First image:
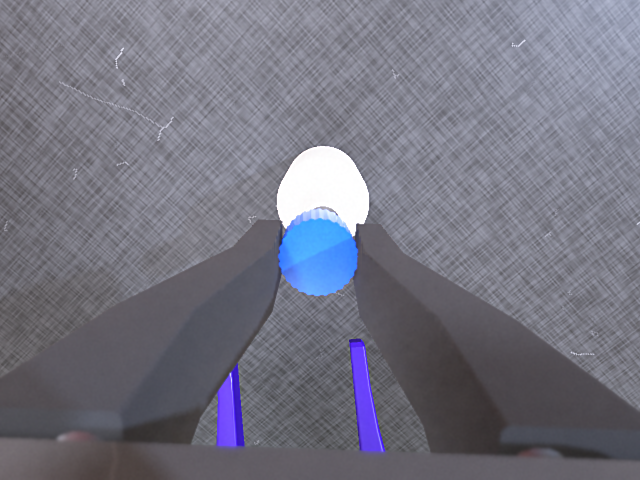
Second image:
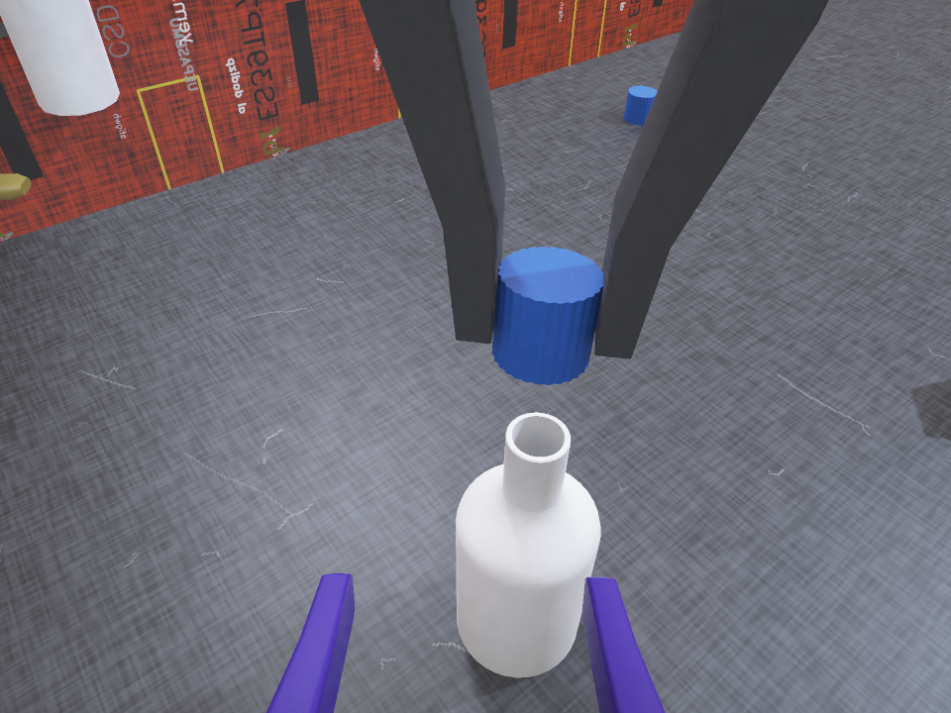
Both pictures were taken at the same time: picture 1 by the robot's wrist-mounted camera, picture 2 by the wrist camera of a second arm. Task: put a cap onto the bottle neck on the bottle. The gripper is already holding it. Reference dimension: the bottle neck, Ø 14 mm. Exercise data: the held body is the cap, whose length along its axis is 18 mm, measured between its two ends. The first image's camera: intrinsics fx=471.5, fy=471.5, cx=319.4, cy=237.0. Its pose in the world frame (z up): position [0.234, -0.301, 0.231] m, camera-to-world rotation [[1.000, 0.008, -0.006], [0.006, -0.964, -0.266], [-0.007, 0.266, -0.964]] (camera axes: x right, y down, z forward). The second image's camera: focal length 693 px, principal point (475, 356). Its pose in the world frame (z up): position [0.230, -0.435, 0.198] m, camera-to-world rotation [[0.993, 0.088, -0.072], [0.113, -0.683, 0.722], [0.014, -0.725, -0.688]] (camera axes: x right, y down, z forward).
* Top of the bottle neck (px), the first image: (322, 223)
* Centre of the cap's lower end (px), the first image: (317, 242)
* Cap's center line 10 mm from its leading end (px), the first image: (318, 250)
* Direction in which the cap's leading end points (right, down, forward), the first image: [-0.02, -0.18, 0.98]
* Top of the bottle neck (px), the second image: (538, 436)
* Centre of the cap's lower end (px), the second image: (540, 353)
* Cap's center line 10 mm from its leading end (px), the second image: (546, 310)
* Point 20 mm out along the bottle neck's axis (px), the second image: (546, 370)
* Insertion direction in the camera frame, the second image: [-0.01, 0.73, 0.69]
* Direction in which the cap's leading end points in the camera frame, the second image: [-0.05, 0.78, 0.63]
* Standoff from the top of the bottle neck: 24 mm
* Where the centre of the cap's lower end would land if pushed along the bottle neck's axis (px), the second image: (531, 433)
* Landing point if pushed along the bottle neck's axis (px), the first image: (318, 222)

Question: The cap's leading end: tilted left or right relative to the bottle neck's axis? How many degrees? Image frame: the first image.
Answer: 1.3° left

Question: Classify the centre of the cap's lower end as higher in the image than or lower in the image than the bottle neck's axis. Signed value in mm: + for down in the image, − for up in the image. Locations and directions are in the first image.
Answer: 0

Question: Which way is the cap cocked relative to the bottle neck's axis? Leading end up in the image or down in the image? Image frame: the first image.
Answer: Down

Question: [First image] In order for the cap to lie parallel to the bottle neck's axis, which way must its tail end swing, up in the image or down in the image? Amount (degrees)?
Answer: 4.9° down

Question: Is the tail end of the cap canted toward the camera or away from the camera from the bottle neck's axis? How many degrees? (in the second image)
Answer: 4.9° away

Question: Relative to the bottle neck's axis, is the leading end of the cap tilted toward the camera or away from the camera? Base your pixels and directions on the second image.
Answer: Toward
